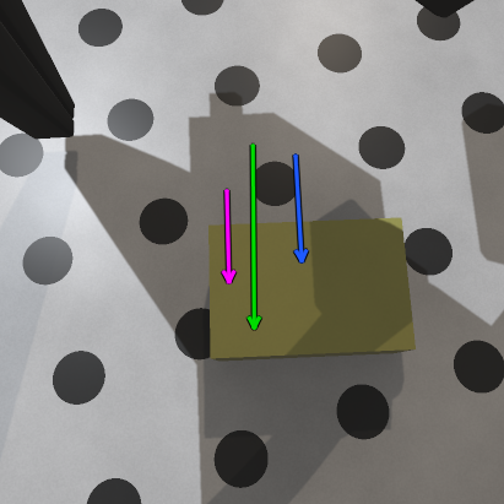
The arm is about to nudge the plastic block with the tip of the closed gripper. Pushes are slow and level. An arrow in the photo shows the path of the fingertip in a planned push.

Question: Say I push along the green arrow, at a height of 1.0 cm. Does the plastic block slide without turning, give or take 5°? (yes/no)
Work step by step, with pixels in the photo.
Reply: The push goes from (252, 145) to (254, 327).
In the photo, it goes mostly down.
The center of mass is at (306, 292).
The push's line passes left of the center of mass.
Pushing down, left of the center of mass, turns it counterclockwise.
Answer: no
